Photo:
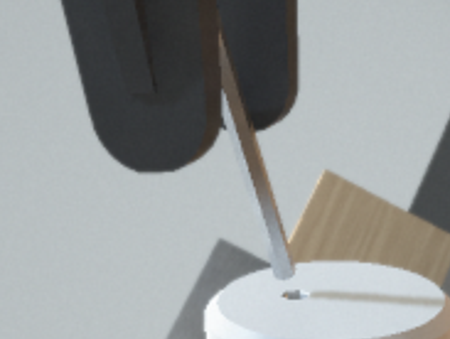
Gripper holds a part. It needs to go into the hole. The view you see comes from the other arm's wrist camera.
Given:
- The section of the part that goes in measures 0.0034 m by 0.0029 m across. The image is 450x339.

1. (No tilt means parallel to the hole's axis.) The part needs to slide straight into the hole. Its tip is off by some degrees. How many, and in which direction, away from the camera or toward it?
17 degrees, away from the camera.

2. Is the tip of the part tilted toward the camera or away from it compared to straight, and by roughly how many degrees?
Away from the camera, 17°

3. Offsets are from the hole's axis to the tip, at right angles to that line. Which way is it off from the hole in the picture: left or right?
Left

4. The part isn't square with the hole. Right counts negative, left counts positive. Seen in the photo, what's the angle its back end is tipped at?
13°
